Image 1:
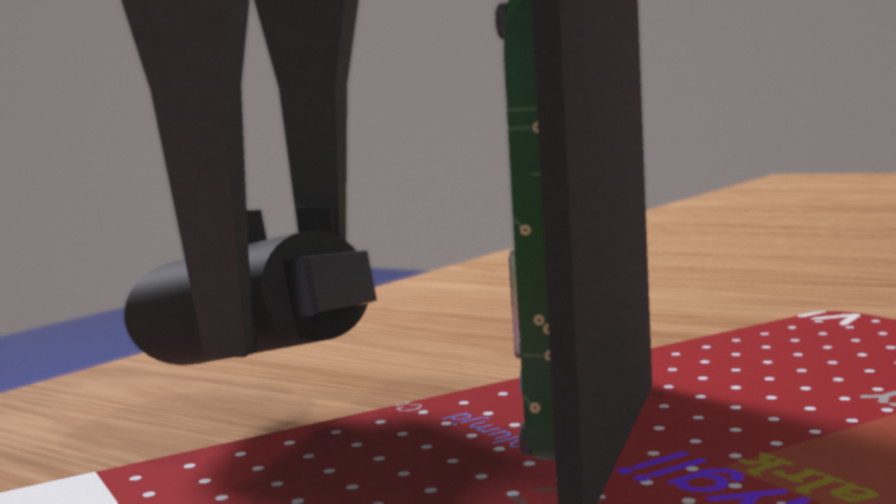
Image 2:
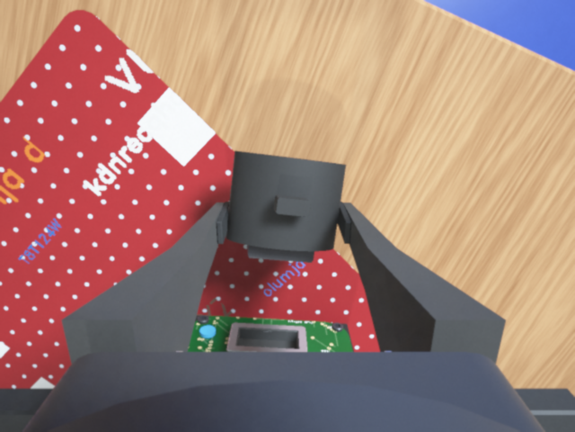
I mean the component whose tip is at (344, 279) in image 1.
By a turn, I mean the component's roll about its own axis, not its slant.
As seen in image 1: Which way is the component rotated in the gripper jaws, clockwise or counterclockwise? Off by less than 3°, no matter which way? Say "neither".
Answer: Clockwise
